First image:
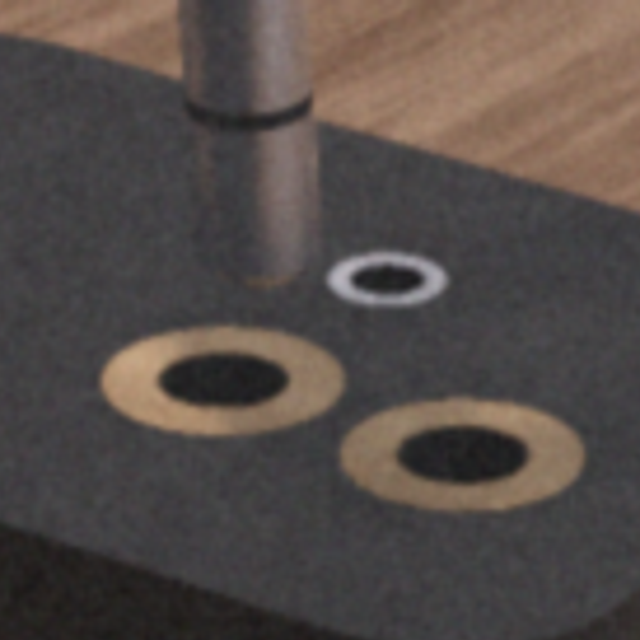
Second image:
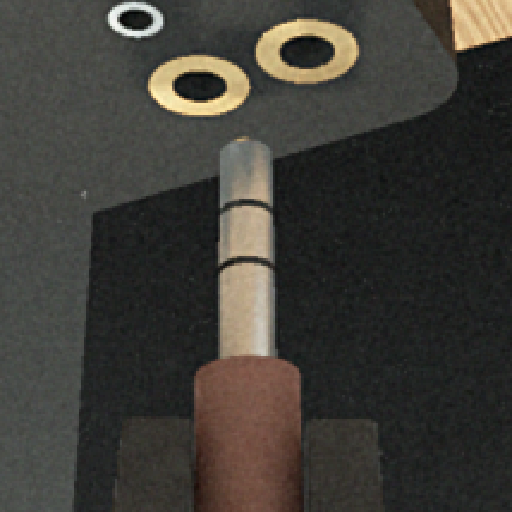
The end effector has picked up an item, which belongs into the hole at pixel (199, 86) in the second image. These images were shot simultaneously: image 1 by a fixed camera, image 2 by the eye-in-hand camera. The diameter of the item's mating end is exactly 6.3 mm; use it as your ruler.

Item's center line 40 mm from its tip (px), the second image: (248, 463)
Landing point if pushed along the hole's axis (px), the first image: (266, 426)
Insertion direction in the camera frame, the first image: [-0.07, 0.83, 0.55]
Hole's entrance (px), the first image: (223, 380)
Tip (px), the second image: (245, 147)

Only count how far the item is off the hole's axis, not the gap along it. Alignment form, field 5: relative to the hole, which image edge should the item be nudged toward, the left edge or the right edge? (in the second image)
Left edge

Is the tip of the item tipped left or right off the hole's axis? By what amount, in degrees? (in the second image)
Left, 0.4 degrees
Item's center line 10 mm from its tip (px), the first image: (248, 86)
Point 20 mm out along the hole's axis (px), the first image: (210, 23)
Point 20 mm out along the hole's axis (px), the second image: (196, 223)
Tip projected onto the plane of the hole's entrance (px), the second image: (245, 88)

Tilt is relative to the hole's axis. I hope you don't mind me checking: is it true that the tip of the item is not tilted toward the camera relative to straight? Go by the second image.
No

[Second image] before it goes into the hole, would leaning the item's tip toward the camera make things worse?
yes
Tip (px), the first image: (260, 267)
